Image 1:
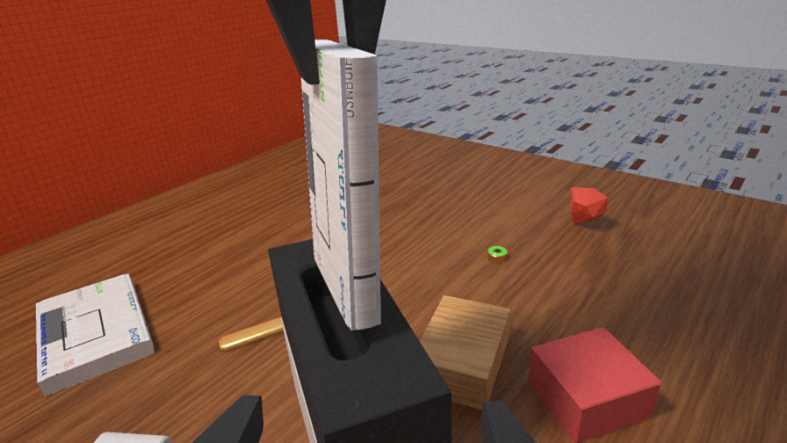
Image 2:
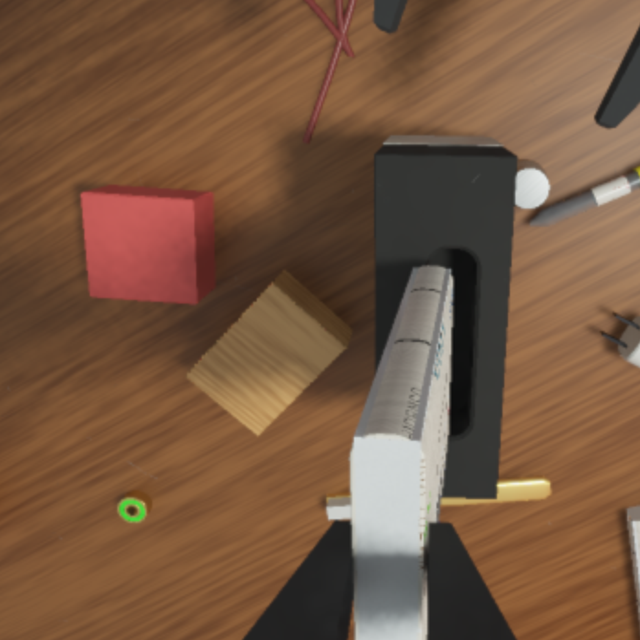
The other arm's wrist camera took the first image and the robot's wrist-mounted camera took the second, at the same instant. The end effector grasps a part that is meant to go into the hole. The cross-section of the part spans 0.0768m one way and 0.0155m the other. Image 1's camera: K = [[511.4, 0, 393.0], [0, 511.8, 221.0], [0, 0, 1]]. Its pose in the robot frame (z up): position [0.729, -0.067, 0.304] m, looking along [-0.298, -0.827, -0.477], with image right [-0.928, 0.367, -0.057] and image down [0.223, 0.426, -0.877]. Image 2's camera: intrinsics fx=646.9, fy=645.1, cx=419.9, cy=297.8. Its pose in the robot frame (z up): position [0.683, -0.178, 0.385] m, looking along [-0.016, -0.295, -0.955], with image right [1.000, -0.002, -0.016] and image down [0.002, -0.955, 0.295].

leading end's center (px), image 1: [343, 285]
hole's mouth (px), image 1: [331, 304]
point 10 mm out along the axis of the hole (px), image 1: [329, 287]
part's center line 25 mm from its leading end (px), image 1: [341, 240]
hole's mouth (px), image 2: [450, 348]
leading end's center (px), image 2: [430, 360]
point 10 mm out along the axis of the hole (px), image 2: [451, 357]
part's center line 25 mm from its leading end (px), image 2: [424, 391]
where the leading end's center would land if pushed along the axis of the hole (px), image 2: [430, 353]
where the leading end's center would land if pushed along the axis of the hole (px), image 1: [345, 297]

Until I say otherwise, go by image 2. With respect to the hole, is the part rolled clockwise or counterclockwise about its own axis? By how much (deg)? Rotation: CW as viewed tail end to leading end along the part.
0°

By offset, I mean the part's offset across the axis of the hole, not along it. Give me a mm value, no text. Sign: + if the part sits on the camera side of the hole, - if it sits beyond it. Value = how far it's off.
-2

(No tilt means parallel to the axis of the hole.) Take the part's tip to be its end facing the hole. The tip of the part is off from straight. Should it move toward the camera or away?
away

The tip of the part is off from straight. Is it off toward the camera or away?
toward

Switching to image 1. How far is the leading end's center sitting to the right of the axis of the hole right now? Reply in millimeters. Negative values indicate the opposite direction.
+7

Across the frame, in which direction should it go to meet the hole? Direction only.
left
